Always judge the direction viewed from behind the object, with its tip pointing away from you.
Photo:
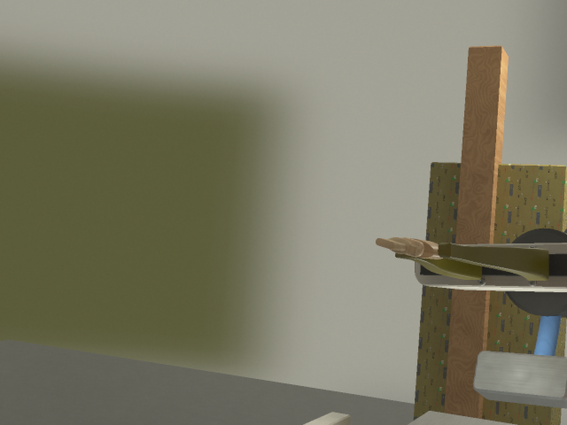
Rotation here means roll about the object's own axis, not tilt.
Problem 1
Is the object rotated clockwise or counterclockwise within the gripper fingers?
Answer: counterclockwise
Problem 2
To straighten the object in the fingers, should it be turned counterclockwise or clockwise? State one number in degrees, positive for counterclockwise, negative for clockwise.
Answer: -16
